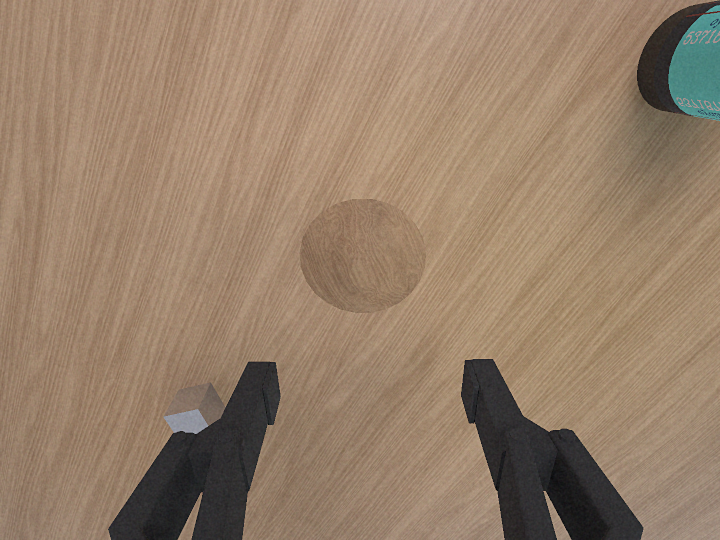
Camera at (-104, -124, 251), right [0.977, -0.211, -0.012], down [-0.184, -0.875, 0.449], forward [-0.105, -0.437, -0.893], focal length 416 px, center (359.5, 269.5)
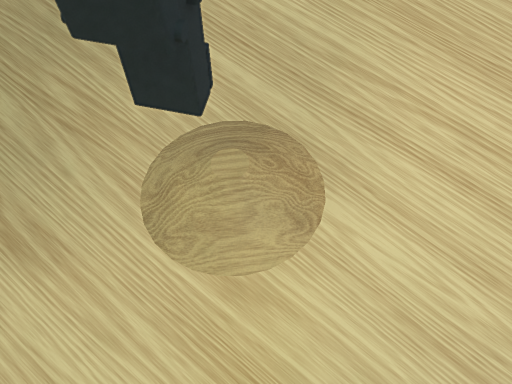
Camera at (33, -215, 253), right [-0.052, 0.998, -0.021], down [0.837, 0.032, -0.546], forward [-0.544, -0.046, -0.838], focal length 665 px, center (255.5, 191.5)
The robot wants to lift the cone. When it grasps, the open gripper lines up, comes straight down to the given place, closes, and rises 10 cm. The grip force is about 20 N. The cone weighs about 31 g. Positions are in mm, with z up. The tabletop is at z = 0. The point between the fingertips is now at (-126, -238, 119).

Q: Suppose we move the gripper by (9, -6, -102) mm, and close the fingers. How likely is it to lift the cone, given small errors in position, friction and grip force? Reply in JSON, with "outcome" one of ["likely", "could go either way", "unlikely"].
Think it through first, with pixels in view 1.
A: Open fingertips: (325, 273) and (444, 271)
Their height above the table: 17 mm
Way in: clear.
The fingers overlap it by 6 mm from their tips.
They meet a corner or a slope.
That's too steep for friction to hold.
Answer: {"outcome": "unlikely"}

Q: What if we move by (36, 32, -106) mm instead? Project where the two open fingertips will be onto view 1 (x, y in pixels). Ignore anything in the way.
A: (353, 207) and (479, 204)

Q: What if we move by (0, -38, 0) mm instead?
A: (303, 443) and (471, 442)

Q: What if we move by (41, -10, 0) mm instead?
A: (382, 382) and (567, 380)

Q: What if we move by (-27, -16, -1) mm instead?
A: (231, 414) and (403, 413)

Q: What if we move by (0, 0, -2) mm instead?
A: (279, 376) and (461, 374)

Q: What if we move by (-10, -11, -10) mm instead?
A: (269, 386) and (438, 384)

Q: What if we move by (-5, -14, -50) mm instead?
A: (294, 335) and (435, 334)

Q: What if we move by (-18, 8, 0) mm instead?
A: (230, 370) and (415, 369)
